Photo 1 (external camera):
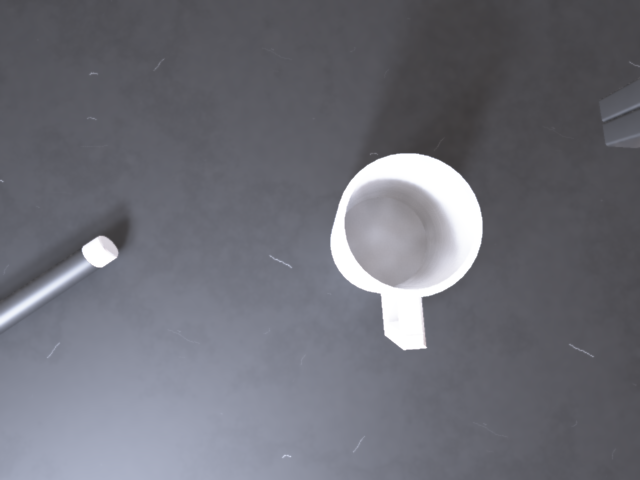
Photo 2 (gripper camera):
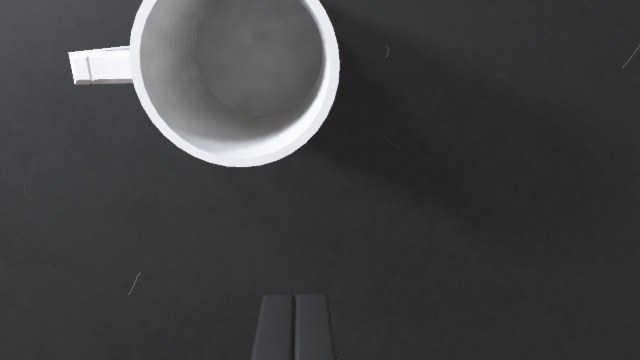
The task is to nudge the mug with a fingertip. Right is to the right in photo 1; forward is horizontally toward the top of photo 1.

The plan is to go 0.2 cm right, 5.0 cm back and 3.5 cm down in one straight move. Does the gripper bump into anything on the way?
No
